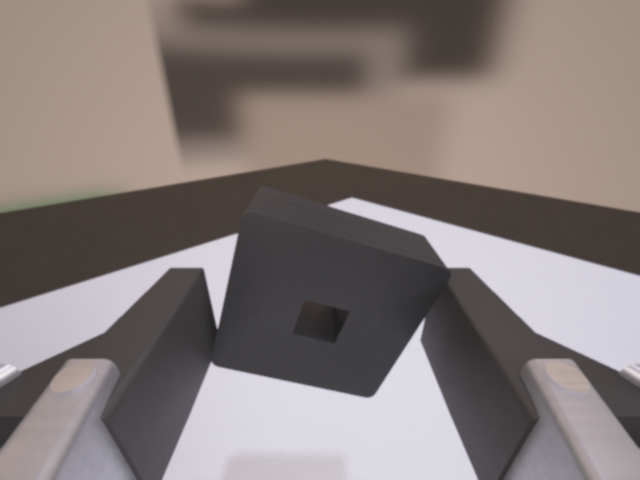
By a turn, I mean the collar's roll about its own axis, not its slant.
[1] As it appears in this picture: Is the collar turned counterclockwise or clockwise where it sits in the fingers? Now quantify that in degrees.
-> clockwise, 18 degrees

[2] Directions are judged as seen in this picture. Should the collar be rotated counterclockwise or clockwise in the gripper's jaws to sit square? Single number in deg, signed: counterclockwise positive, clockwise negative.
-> 18

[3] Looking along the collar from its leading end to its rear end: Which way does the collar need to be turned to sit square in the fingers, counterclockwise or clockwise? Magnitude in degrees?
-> clockwise, 18 degrees

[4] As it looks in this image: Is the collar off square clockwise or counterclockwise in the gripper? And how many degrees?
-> clockwise, 18 degrees
